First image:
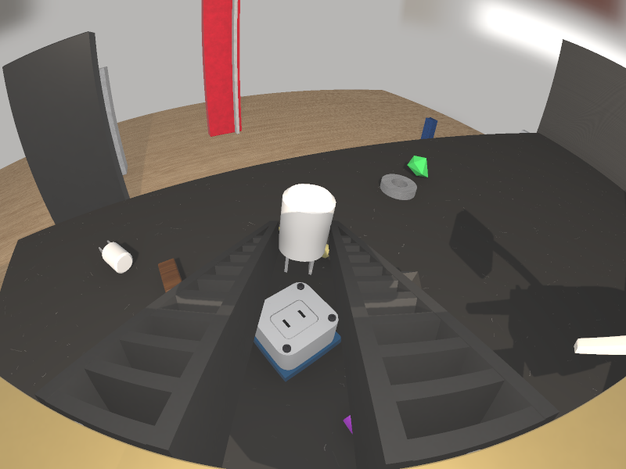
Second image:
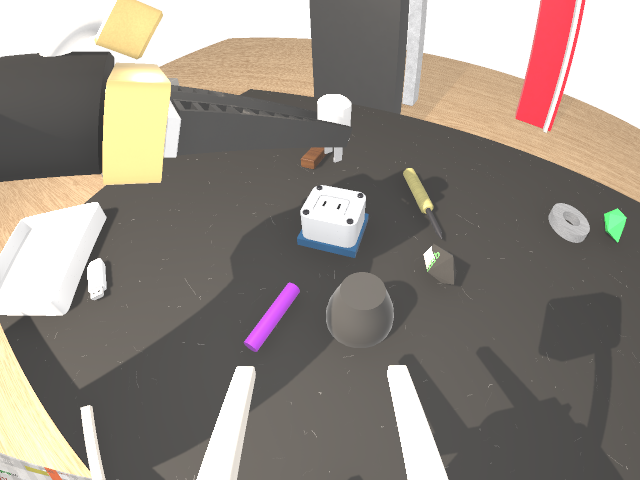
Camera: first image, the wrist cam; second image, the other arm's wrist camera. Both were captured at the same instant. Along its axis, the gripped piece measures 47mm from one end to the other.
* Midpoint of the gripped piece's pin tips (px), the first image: (298, 269)
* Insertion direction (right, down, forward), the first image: [-0.07, 0.76, 0.65]

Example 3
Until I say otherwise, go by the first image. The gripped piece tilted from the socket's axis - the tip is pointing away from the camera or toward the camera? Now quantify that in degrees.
0°
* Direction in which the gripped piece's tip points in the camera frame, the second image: [0.00, 0.63, 0.78]

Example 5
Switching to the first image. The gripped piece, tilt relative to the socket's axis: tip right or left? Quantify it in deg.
4° left
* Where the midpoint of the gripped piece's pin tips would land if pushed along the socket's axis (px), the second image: (333, 205)
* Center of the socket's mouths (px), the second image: (331, 205)
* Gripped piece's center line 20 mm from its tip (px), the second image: (333, 134)
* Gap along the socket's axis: 47.8 mm
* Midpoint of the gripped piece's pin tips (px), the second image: (333, 156)

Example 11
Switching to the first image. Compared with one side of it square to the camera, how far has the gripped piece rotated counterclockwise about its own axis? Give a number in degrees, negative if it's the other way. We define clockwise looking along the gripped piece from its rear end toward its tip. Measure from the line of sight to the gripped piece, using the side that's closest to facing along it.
4
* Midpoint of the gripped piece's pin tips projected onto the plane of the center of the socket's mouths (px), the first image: (296, 317)
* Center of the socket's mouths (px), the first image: (294, 318)
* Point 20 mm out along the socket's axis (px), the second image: (331, 186)

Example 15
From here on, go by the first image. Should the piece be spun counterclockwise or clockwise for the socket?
Counterclockwise
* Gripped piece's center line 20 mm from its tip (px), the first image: (302, 241)
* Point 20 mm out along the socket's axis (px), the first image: (294, 301)
